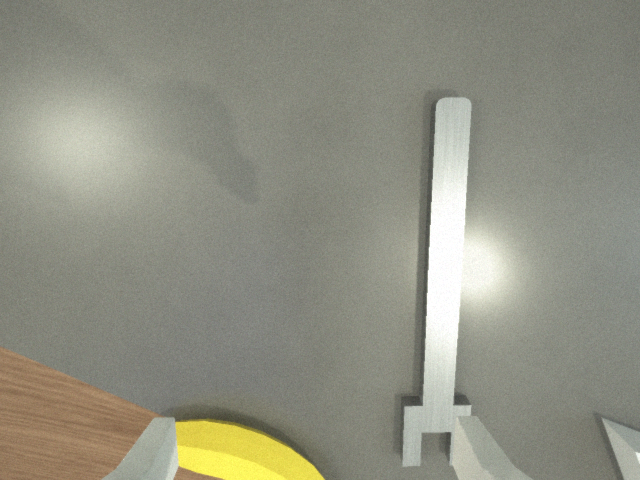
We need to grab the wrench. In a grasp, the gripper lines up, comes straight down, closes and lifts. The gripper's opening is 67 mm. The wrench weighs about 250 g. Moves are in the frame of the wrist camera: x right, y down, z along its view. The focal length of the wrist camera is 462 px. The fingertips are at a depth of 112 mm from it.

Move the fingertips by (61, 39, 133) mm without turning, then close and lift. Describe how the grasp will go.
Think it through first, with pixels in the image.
Open fingertips: (370, 406) and (496, 405)
Their height above the table: 5 mm
Way in: clear.
The fingers overlap it by 4 mm from their tips.
Width at the pads: 34 mm
Once gripped, the pads press on it head-on.
Weight: about 250 g
Center of mass: (440, 312), 53 mm horizontally from the middle of where it's gripped
The pads can hold that.
Answer: It's held firmly, and lifts cleanly.

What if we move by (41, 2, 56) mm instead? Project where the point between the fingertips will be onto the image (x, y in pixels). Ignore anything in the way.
(431, 378)

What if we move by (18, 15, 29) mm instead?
(374, 448)
